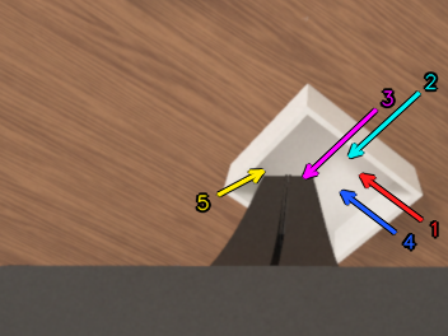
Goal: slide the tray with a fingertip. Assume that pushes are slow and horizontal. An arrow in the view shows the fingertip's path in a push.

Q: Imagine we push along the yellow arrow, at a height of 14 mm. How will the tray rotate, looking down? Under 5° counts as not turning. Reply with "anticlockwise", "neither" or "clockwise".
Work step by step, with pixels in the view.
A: The push goes from [219, 194] to [261, 171].
In the view, it goes mostly right.
The center of mass is at [322, 175].
The push's line passes above the center of mass.
Pushing right, above the center of mass, turns it clockwise.
Answer: clockwise
